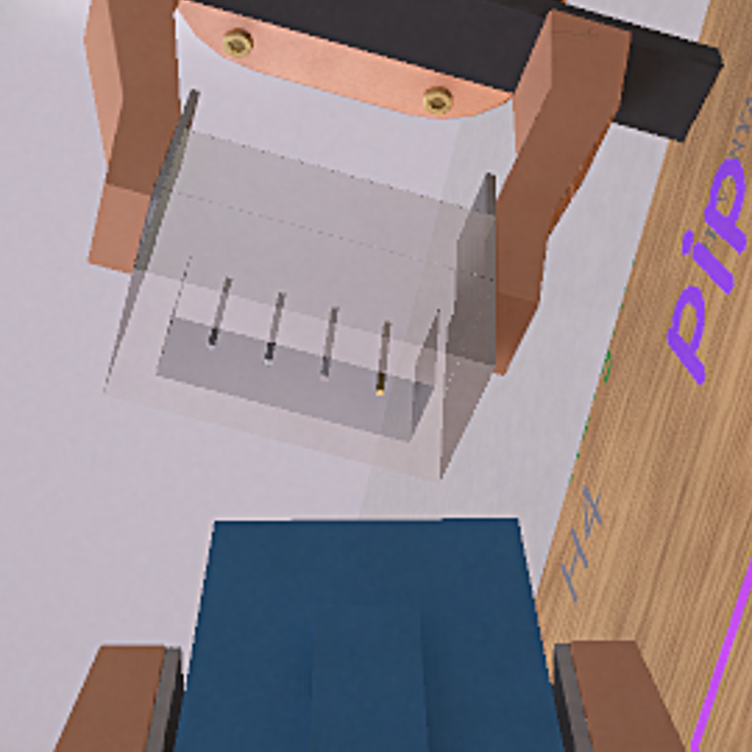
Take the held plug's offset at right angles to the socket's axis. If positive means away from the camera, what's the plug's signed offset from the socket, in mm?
+1.6 mm
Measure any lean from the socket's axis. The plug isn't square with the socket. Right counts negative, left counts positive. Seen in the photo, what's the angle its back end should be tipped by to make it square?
3°
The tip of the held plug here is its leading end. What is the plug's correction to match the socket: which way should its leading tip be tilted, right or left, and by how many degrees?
Right, 3 degrees
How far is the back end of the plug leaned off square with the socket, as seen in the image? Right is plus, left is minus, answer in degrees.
3°
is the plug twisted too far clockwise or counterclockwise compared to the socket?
counterclockwise
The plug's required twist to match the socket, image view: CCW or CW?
CW
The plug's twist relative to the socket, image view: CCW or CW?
CCW
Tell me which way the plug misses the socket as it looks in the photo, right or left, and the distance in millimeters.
Right, 9.2 millimeters
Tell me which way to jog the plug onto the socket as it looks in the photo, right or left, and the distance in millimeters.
Left, 9.2 millimeters
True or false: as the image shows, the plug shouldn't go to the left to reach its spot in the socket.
False
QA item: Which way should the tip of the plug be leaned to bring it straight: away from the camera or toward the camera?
The tip should be leaned 17° toward the camera.
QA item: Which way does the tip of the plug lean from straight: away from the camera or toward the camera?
The tip leans 17° away from the camera.
